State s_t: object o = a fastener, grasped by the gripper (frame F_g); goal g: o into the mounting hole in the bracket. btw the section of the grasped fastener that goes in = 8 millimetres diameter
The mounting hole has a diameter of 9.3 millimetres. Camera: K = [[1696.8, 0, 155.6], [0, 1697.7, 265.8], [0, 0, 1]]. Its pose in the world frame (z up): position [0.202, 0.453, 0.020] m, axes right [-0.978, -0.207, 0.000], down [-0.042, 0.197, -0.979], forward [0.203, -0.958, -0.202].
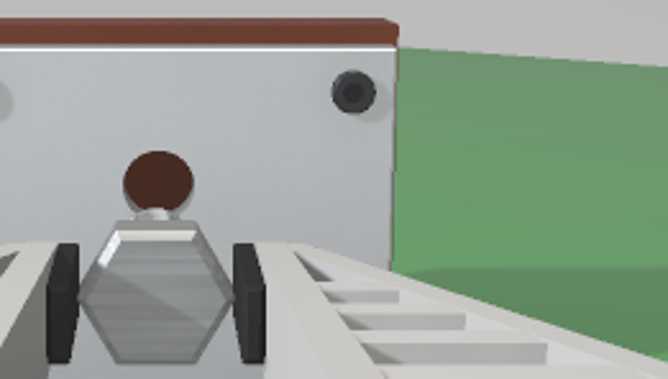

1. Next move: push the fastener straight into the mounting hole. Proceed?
Yes. It's lined up and straight, so push it straight in.
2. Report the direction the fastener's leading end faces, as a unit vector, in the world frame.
[0.21, -0.98, 0.01]
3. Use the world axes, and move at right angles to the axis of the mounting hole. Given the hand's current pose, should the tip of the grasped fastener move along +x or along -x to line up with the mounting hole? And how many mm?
-x, 0.4 mm
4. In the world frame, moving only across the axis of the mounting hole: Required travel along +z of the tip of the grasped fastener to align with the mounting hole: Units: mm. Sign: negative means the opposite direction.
-0.3
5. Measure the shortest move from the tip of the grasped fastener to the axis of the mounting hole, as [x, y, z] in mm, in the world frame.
[-0.4, -0.1, -0.3]
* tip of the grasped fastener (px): [156, 244]
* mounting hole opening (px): [158, 186]
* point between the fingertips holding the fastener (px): [156, 278]
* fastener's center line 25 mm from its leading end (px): [156, 298]
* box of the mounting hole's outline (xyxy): [122, 150, 194, 221]
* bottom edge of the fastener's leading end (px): [156, 280]
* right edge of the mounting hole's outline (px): [194, 186]
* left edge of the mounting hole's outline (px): [122, 186]
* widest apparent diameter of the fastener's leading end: 73 px
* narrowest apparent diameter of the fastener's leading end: 71 px
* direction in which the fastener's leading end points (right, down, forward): [0.00, -0.21, 0.98]
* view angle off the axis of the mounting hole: 9°
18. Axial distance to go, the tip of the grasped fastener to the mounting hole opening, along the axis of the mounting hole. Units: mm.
Hard to tell when looking along the axis: probably 24 to 47 mm. A look from the side would settle it.
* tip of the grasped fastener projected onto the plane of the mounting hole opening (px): [155, 184]
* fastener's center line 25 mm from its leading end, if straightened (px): [156, 297]
